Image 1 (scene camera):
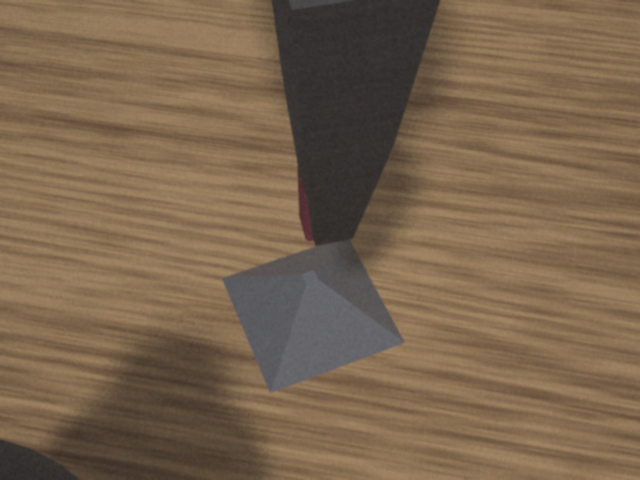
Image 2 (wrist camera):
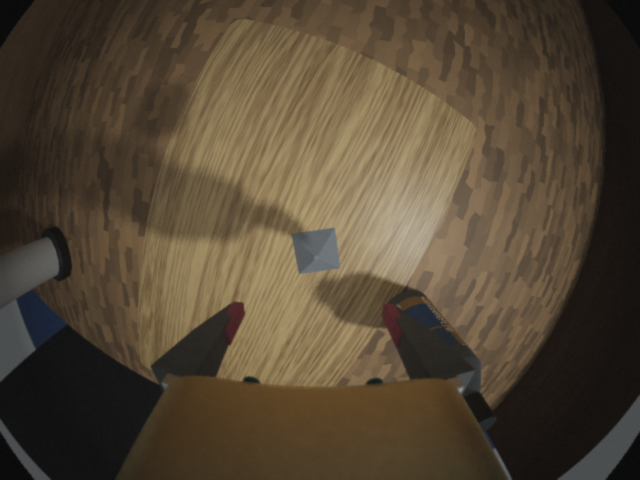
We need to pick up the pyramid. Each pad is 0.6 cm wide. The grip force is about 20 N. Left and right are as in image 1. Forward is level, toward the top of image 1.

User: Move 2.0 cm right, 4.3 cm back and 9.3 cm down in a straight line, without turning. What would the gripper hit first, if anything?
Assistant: The pyramid
